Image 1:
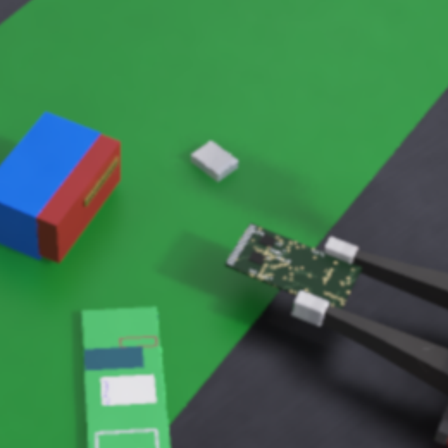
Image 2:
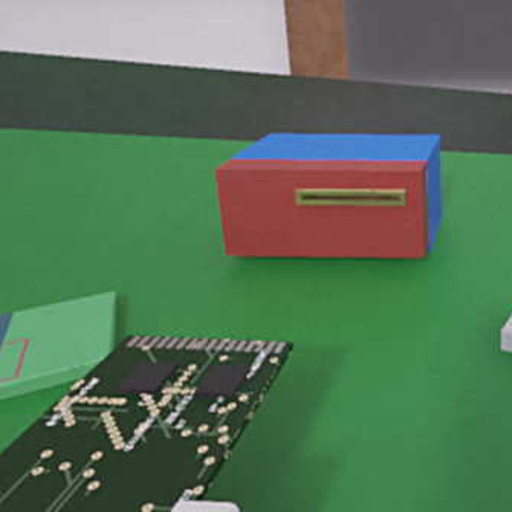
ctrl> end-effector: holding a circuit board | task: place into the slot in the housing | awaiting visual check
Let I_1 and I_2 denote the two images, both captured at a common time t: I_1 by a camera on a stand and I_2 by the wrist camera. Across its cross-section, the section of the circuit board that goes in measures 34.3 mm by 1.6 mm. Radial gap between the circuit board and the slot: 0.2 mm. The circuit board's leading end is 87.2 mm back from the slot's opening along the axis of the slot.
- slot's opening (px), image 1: (102, 181)
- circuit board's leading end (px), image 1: (237, 244)
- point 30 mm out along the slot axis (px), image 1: (149, 200)
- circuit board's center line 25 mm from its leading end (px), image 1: (279, 261)
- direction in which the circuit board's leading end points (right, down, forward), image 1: [-0.89, -0.36, 0.28]
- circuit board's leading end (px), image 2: (211, 341)
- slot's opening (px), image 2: (350, 198)
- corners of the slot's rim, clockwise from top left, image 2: (300, 195), (399, 196), (399, 201), (301, 200)
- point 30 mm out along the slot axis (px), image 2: (323, 232)
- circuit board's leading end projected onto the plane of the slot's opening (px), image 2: (335, 197)
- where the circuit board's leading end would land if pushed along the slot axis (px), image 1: (97, 187)

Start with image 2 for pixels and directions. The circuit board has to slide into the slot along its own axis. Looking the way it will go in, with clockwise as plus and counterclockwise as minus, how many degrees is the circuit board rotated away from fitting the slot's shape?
+2°

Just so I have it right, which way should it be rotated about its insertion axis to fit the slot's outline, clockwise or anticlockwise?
Anticlockwise

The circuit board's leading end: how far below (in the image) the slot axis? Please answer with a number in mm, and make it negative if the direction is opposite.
-0.1
